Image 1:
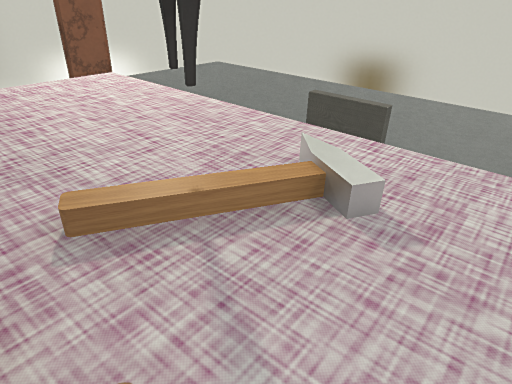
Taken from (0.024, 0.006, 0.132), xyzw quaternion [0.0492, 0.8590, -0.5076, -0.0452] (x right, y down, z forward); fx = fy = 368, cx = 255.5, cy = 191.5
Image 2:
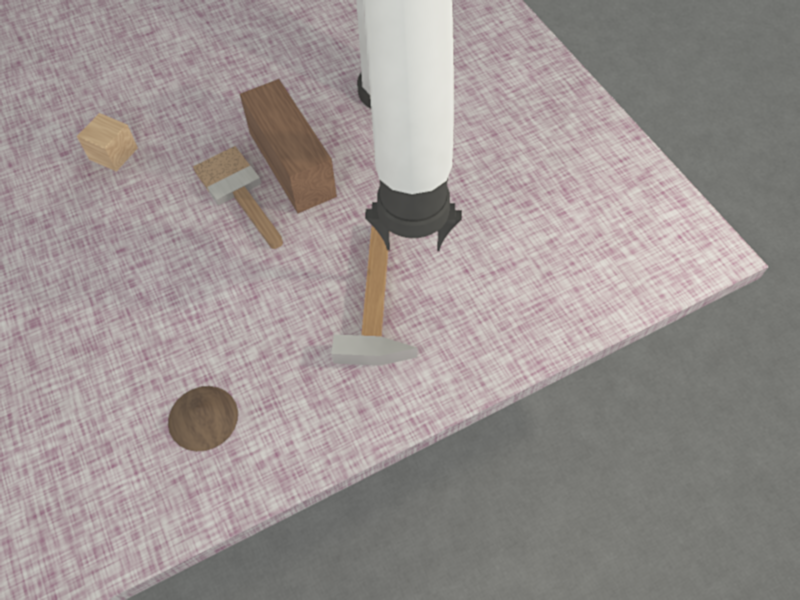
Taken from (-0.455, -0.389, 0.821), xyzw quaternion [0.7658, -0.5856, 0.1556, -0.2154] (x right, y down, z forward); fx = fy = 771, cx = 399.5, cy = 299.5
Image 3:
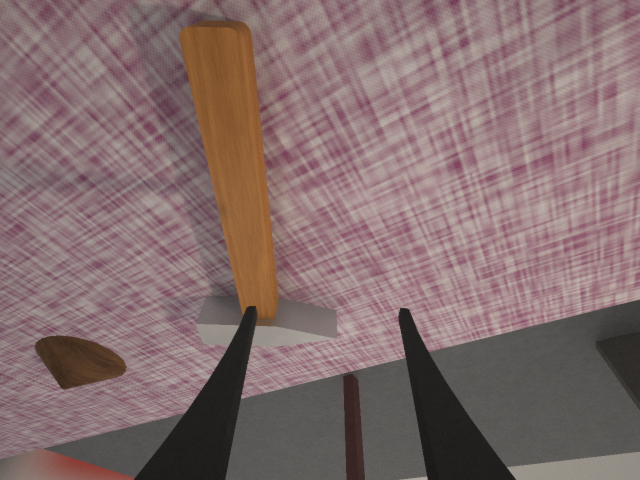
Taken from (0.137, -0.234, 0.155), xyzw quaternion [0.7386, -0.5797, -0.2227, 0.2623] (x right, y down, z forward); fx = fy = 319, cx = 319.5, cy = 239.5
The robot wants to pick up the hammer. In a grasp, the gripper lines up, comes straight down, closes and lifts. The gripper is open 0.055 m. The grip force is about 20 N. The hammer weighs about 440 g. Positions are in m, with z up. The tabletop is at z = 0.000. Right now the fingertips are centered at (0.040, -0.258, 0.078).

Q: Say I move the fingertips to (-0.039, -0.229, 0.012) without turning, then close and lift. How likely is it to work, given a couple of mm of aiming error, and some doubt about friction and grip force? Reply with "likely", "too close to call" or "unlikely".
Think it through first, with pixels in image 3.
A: Open fingertips: (218, 293) and (298, 294)
Their height above the table: 0.012 m
Way in: clear.
The fingers overlap it by 0.007 m from their tips.
Width at the pads: 0.022 m
Once gripped, the pads press on it head-on.
Weight: about 440 g
Center of mass: (256, 312), 0.021 m horizontally from the middle of where it's gripped
The pads can hold that.
Answer: likely
